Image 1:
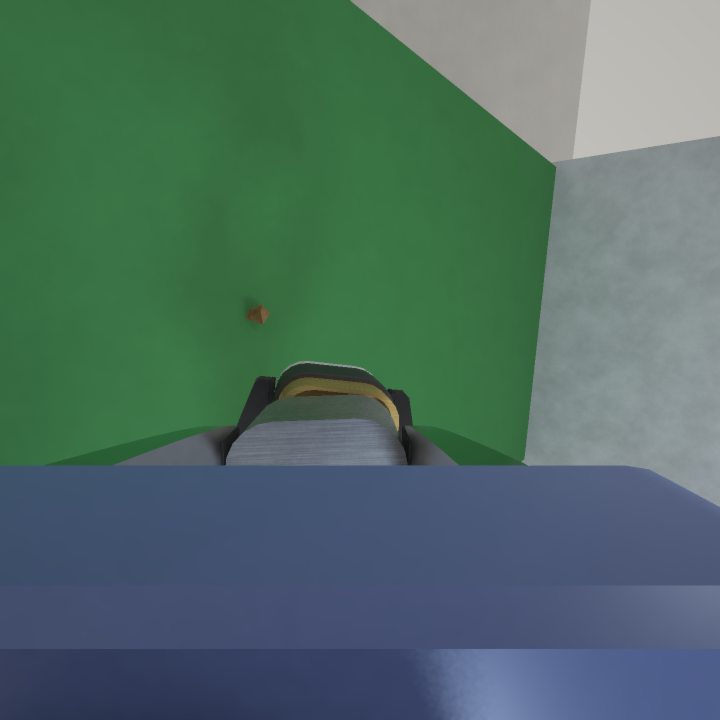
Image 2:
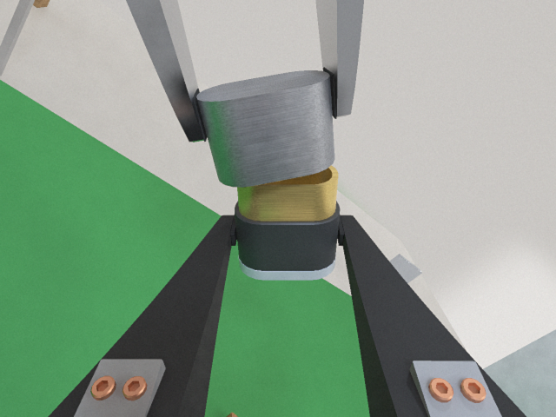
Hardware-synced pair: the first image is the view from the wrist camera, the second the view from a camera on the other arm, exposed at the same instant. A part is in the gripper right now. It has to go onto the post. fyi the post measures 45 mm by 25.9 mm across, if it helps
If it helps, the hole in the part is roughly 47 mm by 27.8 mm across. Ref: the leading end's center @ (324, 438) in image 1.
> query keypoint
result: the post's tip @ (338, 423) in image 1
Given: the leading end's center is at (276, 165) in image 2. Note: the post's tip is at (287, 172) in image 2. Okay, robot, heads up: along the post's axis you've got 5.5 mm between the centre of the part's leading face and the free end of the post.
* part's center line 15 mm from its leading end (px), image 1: (321, 452)
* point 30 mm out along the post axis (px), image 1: (347, 451)
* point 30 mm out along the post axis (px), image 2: (287, 103)
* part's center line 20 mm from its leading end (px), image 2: (268, 119)
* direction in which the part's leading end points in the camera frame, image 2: [0.14, 0.84, 0.53]
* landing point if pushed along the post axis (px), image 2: (276, 177)
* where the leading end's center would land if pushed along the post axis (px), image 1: (323, 433)
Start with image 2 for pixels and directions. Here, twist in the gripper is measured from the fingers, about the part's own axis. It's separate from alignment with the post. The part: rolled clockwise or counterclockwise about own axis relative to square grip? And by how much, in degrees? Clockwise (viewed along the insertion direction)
2° counterclockwise
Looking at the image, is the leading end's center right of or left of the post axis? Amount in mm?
5 mm left
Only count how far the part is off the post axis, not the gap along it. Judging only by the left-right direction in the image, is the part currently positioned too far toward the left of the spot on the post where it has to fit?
Yes
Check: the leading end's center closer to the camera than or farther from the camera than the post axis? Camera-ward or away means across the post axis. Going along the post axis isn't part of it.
closer
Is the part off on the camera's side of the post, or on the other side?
the camera's side
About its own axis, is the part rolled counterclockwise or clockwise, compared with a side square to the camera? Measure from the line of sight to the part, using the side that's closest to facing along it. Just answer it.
counterclockwise
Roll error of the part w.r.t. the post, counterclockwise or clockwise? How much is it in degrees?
9° counterclockwise
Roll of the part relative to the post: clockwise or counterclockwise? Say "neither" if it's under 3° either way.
counterclockwise
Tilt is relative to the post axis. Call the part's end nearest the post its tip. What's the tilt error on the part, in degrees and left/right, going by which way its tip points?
8° right
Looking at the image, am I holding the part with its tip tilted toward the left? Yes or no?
No
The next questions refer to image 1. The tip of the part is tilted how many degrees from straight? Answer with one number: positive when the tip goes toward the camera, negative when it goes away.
-2°
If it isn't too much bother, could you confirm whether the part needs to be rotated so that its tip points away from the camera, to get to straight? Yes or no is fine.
No
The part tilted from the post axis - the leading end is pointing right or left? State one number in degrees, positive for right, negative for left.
7
